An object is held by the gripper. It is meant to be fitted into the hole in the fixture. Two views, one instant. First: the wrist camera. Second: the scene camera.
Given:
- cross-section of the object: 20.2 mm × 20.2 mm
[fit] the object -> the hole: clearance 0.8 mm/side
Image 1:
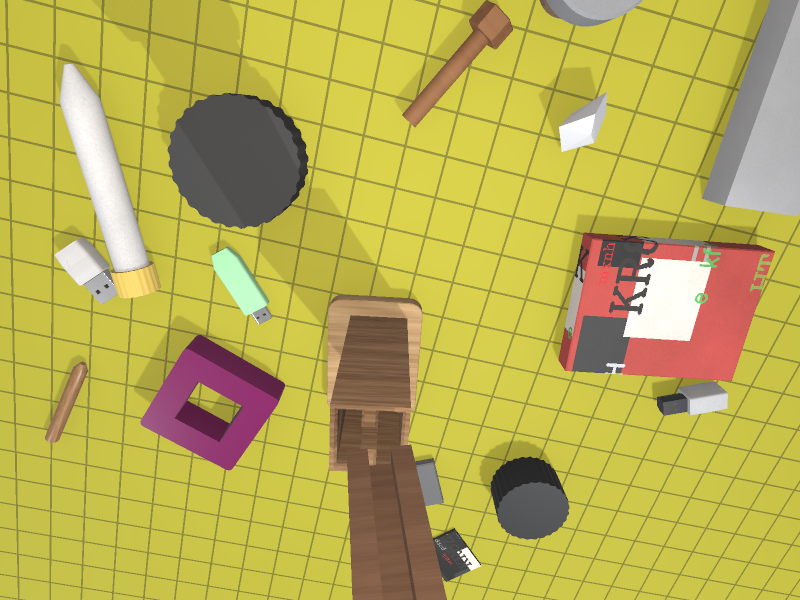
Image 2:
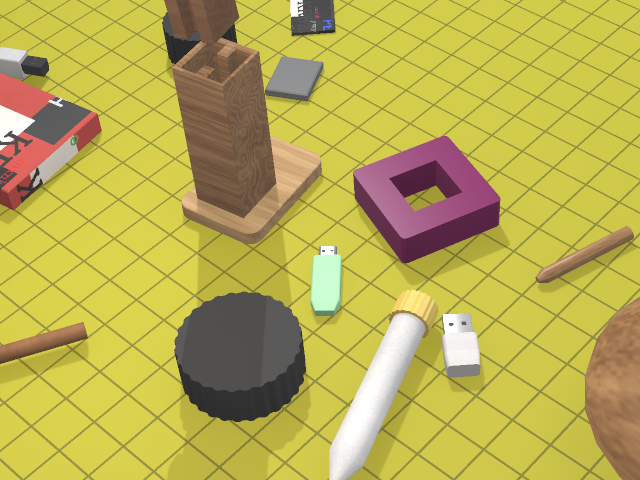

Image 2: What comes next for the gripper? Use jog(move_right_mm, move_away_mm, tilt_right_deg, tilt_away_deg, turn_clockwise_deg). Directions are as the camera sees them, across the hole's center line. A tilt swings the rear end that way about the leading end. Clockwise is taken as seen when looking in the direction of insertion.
jog(1.2, -5.1, 5, -4, 5)
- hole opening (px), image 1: (368, 440)
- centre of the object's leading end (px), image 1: (379, 471)
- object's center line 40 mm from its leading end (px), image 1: (393, 577)
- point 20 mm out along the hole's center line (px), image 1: (365, 479)
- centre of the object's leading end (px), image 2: (207, 29)
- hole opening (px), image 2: (215, 59)
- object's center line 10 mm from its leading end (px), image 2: (202, 9)
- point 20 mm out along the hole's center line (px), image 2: (209, 21)
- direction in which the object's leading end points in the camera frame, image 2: [0.17, 0.72, 0.67]
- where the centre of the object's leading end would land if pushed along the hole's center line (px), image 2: (211, 52)
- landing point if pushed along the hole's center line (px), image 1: (381, 448)
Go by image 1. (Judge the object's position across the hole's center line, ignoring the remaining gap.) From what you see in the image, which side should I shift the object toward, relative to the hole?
The left
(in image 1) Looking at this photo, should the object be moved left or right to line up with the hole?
It should be moved left.
